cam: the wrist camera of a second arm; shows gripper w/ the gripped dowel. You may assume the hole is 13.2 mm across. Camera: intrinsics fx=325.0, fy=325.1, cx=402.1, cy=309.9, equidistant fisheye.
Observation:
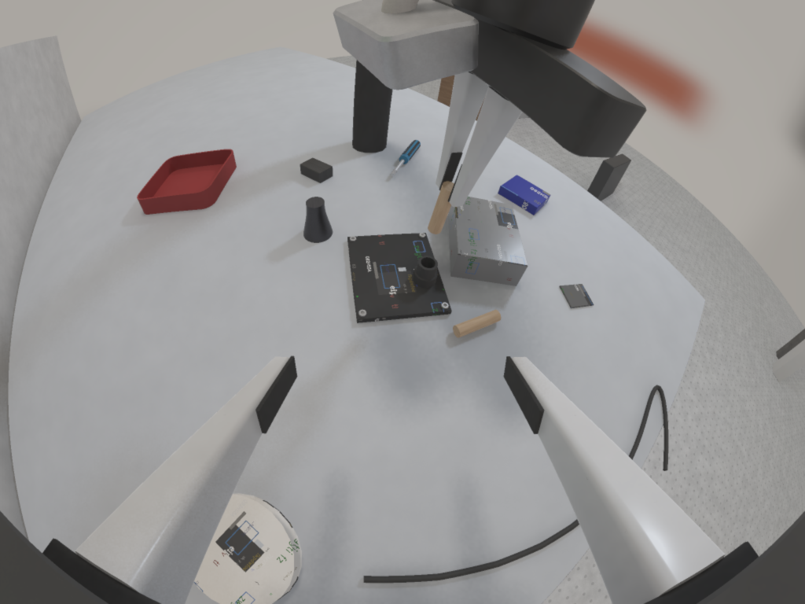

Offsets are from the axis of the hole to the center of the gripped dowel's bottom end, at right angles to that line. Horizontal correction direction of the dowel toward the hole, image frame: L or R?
R

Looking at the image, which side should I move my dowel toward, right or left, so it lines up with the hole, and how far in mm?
Right, 1.5 mm

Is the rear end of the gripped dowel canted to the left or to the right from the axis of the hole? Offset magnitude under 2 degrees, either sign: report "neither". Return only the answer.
right

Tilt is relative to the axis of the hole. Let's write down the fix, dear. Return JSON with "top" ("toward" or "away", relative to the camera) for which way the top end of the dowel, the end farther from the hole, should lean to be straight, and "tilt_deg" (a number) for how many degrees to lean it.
{"top": "away", "tilt_deg": 5}

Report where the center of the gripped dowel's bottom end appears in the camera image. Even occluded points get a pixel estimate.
(434, 228)

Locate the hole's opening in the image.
(428, 262)

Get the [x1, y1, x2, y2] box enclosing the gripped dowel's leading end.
[427, 223, 441, 234]

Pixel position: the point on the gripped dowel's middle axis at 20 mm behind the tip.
(441, 211)

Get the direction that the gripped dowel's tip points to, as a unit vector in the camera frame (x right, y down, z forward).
[-0.17, 0.47, 0.87]

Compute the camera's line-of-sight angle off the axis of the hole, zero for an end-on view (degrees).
44

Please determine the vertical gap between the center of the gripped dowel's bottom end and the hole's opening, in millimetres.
40.5

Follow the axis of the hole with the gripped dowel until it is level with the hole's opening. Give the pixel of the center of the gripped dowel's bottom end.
(426, 263)

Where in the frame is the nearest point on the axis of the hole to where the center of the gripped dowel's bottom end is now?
(436, 228)

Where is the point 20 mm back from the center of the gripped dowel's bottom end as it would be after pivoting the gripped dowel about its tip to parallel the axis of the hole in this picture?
(439, 209)
